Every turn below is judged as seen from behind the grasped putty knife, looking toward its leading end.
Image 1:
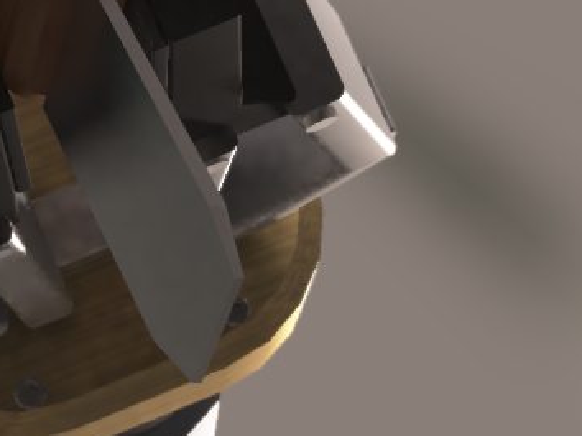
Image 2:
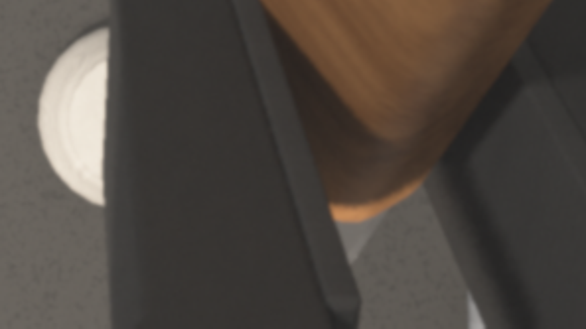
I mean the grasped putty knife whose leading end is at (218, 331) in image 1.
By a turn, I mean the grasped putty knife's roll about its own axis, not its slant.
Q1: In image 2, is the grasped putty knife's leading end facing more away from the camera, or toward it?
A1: Away

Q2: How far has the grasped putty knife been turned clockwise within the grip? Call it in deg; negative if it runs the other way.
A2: -30

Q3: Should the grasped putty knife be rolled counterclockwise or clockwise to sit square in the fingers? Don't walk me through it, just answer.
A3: Clockwise
